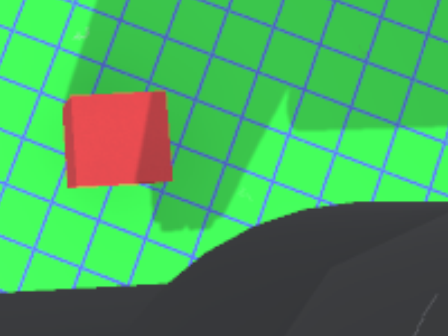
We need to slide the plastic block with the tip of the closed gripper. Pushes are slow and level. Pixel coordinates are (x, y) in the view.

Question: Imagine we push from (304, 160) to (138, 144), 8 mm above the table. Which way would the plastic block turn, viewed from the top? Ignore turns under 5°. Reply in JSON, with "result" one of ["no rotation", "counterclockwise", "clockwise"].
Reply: {"result": "no rotation"}

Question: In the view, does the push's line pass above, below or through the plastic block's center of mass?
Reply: Through it

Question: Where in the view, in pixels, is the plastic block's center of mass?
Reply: (113, 142)

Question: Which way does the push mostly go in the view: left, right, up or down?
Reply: left
